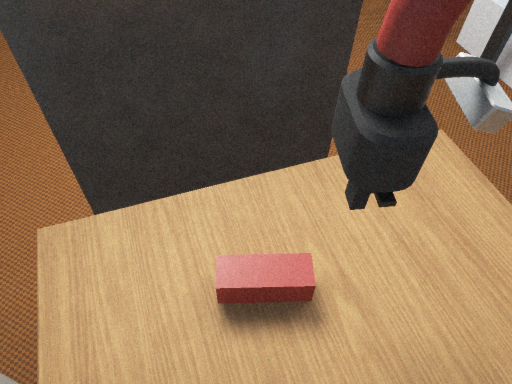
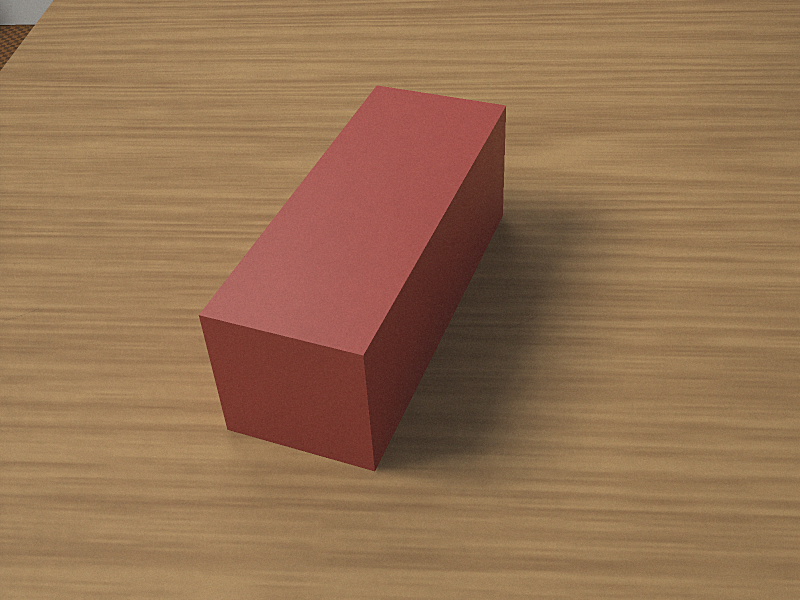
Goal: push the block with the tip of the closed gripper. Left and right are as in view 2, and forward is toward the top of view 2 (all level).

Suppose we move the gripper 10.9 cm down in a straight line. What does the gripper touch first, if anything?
Nothing
